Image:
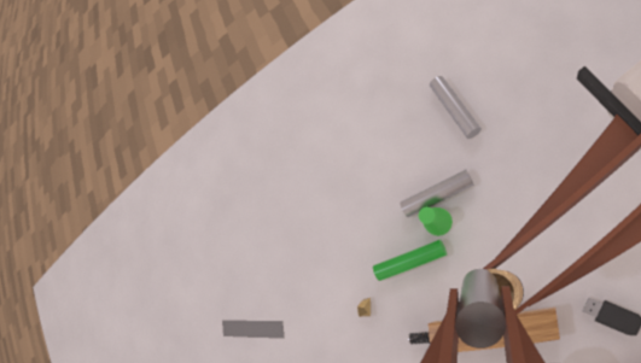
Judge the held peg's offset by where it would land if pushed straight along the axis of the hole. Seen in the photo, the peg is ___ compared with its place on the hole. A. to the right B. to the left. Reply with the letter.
B

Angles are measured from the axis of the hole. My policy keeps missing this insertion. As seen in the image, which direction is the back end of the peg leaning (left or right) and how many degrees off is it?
Right, 10 degrees

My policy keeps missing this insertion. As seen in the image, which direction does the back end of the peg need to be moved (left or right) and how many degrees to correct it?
Left, 10 degrees

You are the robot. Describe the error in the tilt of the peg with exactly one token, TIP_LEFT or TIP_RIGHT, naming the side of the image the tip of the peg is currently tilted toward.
TIP_LEFT

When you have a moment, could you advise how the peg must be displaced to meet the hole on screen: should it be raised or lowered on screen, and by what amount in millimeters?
Lowered, 4 mm

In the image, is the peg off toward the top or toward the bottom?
Top

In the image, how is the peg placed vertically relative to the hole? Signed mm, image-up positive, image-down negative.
+4 mm

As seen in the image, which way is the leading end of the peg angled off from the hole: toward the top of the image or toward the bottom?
top

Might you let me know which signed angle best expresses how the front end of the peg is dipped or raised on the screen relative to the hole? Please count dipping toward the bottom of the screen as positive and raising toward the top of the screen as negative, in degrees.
-11°
